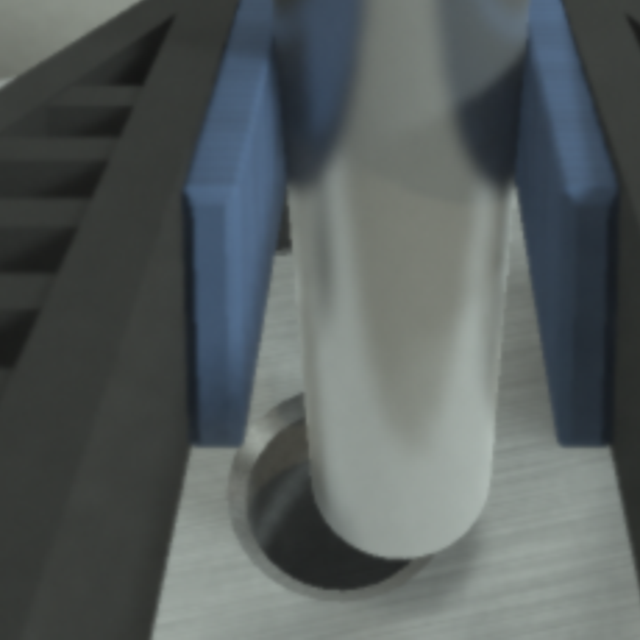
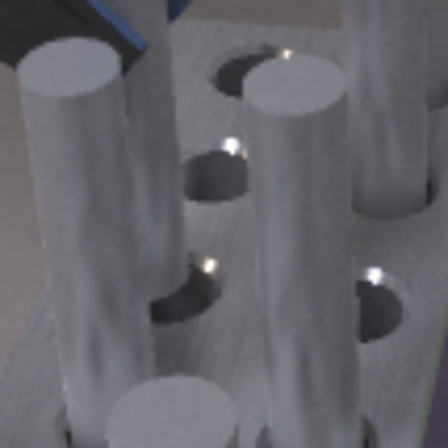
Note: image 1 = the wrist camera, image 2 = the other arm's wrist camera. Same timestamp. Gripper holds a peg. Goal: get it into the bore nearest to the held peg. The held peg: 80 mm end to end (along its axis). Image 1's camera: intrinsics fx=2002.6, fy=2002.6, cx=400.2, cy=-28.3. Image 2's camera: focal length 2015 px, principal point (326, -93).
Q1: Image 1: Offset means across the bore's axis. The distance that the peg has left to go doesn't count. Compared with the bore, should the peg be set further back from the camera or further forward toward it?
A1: Further back

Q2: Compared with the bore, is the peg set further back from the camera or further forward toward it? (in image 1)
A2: Further forward

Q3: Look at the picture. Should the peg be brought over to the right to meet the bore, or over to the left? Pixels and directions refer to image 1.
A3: left
